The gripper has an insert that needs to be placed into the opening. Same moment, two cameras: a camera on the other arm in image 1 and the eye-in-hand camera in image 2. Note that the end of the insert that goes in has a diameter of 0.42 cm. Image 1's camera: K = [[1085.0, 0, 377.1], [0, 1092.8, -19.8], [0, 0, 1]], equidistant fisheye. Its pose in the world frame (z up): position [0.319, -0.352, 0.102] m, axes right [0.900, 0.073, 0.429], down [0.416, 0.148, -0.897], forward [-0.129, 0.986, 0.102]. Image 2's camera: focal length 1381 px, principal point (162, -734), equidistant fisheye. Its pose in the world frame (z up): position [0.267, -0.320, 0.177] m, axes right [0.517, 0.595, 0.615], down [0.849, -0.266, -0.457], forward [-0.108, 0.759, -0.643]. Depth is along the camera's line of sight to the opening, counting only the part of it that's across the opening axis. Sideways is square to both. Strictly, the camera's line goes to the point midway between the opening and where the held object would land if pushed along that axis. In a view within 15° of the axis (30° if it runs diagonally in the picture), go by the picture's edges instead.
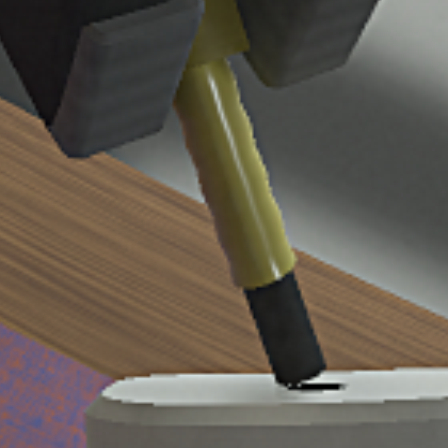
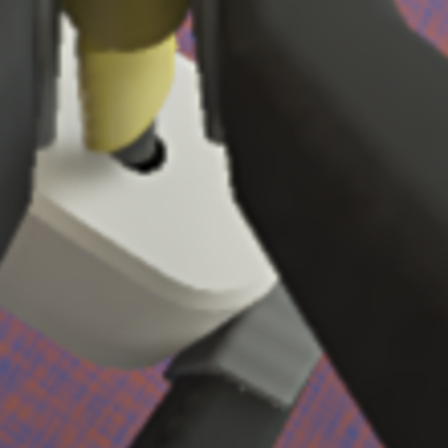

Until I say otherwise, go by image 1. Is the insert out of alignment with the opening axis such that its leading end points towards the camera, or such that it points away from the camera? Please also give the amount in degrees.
Away, 11 degrees
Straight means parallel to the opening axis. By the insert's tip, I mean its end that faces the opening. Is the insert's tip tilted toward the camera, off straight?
No.
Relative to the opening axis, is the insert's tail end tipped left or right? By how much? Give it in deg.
Left, 17 degrees
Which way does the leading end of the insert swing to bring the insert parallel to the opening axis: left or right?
Left
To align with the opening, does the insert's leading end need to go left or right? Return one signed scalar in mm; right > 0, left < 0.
1.1
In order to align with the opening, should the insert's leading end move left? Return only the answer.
No
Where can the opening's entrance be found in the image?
(316, 387)
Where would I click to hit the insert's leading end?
(302, 375)
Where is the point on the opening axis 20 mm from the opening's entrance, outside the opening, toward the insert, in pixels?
(309, 139)
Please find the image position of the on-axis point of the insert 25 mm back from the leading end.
(198, 75)
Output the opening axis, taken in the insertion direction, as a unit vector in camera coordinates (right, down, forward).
[0.03, 0.97, -0.24]
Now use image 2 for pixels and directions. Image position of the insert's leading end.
(130, 142)
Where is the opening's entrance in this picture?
(140, 149)
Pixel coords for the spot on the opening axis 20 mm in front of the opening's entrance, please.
(235, 47)
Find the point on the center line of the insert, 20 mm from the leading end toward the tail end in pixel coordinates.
(127, 35)
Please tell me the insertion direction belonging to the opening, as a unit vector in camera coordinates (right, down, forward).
[-0.36, 0.82, 0.45]
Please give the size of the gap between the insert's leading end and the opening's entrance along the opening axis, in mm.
1.1 mm
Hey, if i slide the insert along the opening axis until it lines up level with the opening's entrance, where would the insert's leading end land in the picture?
(125, 147)
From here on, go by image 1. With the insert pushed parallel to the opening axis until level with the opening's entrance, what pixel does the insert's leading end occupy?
(302, 388)
